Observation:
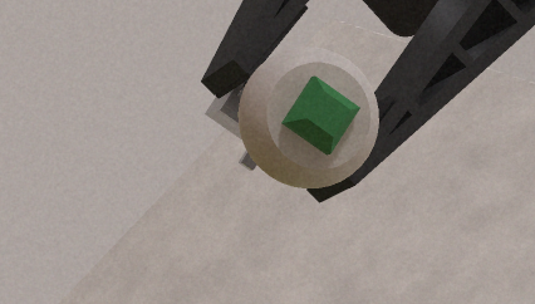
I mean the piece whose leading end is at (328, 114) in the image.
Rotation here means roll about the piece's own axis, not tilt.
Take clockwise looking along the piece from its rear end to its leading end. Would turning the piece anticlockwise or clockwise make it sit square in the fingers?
Anticlockwise
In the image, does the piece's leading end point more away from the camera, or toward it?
Toward
